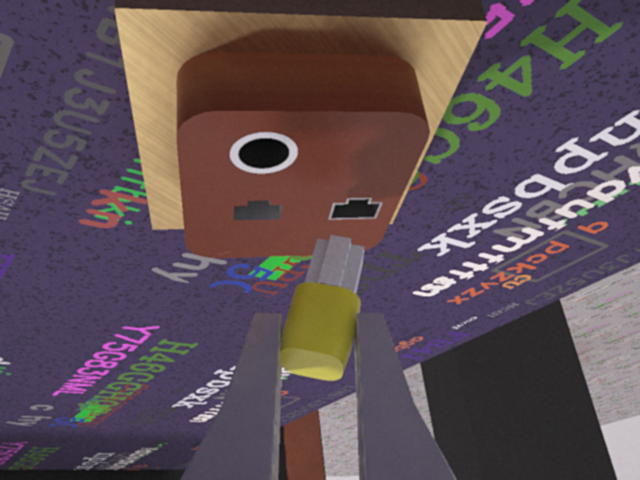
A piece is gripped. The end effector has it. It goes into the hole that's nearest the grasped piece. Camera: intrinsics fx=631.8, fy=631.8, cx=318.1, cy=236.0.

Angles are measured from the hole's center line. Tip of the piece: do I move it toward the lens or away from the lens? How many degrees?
Toward the lens, 14.8°
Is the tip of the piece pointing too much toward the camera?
No
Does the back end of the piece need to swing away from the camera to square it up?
Yes
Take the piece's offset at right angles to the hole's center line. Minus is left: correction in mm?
5.2 mm
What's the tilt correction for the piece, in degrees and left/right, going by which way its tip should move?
17.0° left
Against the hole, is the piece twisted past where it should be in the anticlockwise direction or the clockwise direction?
anticlockwise
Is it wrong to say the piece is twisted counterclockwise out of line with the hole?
No
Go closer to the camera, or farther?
Farther.
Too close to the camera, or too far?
Too close.
